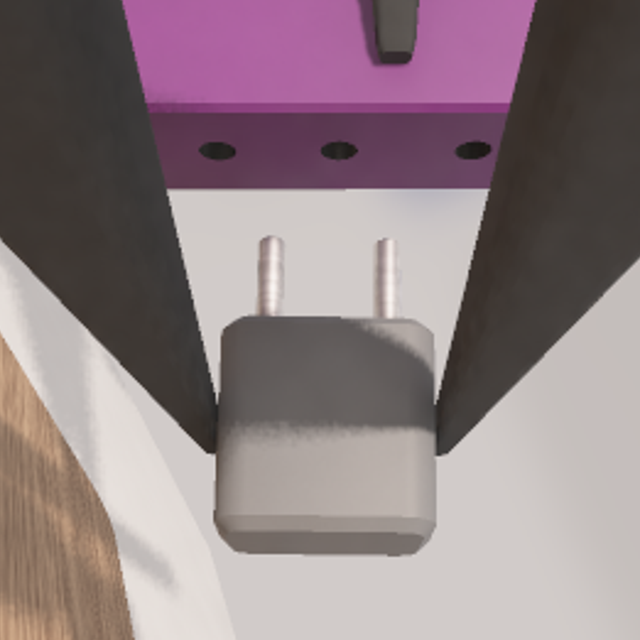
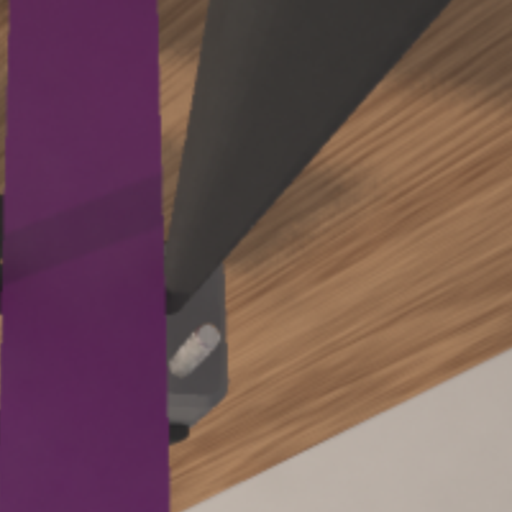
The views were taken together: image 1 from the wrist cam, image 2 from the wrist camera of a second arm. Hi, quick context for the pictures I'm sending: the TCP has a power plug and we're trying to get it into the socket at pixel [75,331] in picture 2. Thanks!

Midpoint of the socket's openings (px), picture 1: [406, 150]
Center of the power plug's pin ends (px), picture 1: [329, 242]
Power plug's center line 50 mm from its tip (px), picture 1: [325, 536]
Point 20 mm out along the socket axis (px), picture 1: [408, 289]
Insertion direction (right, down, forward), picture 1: [-0.01, -1.00, 0.06]
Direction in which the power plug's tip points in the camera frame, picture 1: [0.01, -0.98, 0.21]
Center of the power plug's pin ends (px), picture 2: [206, 282]
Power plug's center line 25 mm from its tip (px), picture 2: [168, 332]
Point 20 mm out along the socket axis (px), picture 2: [73, 372]
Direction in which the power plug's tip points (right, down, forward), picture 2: [0.17, -0.25, -0.95]
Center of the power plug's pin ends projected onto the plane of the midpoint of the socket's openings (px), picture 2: [210, 271]
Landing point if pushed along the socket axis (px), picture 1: [329, 218]

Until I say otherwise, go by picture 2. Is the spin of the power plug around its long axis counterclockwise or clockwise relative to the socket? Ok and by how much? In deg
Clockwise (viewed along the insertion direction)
0.0 degrees

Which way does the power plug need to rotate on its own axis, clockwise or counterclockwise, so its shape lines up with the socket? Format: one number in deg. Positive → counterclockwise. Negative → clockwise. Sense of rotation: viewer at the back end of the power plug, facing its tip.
0.0

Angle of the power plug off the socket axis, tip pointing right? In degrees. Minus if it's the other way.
+8.7

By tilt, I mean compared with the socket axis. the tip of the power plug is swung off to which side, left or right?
right

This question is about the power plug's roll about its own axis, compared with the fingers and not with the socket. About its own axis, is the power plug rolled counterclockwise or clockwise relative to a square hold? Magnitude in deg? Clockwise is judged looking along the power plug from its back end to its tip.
0.0 degrees

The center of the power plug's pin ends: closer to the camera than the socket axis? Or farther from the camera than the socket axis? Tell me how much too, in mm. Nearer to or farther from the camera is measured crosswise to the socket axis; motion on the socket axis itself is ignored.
Farther, 15.1 mm

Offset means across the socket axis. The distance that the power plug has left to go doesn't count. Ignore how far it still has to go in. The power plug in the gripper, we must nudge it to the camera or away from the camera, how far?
To the camera, 15.1 mm.
